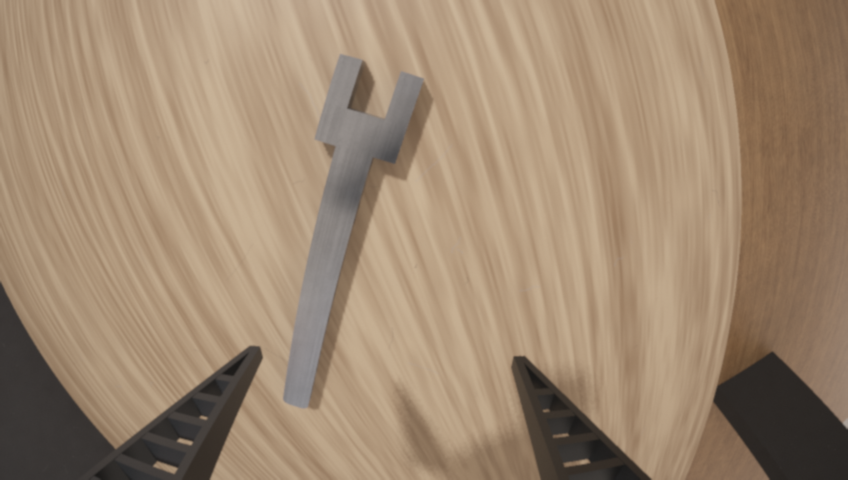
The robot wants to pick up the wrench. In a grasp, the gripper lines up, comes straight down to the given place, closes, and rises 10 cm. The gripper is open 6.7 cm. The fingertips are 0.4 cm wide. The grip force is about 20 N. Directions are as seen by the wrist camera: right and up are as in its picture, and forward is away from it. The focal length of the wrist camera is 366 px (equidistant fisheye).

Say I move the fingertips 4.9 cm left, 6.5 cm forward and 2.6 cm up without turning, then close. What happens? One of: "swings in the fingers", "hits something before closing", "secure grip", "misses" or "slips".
secure grip

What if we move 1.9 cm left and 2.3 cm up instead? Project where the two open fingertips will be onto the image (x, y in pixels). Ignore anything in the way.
(198, 266) and (439, 277)

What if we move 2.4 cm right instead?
(347, 358) and (594, 355)

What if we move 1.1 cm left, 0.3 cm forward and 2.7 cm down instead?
(243, 429) and (465, 446)

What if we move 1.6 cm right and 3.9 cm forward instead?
(346, 323) and (528, 326)

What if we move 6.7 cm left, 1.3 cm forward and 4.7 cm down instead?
(146, 433) and (296, 469)

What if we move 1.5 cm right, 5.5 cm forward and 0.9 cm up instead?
(351, 292) and (515, 295)

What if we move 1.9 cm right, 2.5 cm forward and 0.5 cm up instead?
(346, 319) and (549, 321)

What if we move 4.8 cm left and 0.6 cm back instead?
(125, 338) and (325, 368)
